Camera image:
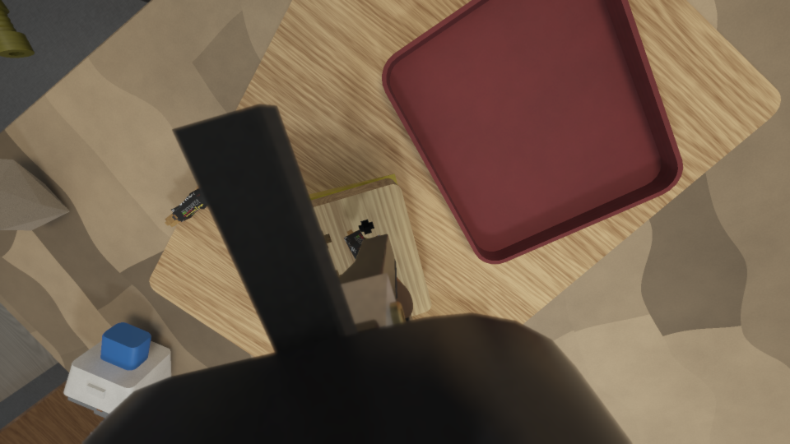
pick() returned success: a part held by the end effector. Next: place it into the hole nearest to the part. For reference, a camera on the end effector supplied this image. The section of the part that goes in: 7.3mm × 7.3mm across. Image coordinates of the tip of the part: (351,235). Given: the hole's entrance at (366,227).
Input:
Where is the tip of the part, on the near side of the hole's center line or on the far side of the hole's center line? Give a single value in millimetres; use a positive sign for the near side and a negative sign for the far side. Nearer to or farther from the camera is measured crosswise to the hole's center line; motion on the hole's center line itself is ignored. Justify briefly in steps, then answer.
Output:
Leading end at (351,235), hole at (366,227)
Gap along the axis ≈ 9.0 mm
Pushed straight in, it lands at (351,231)
Its miss has a component of 2.0 px to the far side
Scale that way ≈ 1.59 px/mm
Offset = 2.0 / 1.59 = 1.3 mm
So: -1.3

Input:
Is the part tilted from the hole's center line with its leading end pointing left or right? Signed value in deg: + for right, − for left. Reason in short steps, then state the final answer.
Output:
Leading end at (351,235)
50 mm back along its center line: (373,265)
If it were straight, that would be at (353,272)
The difference has a component of 20.9 px right
At about 2.34 px/mm, that's 20.9 / 2.34 = 8.9 mm
Its rear end leans asin(8.9 / 50) = 10° that way, so its leading end points left
So: -10

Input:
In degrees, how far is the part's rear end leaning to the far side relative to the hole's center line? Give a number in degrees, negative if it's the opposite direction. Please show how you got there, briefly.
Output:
Leading end at (351,235)
50 mm back along its center line: (373,265)
If it were straight, that would be at (353,272)
The difference has a component of 3.0 px to the near side
At about 2.14 px/mm, that's 3.0 / 2.14 = 1.4 mm
Its rear end leans asin(1.4 / 50) = 2° that way, so its leading end points to the far side
So: -2
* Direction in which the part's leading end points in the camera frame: [-0.32, -0.22, 0.92]
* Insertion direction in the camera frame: [-0.15, -0.27, 0.95]
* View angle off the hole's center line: 17°
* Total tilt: 10°
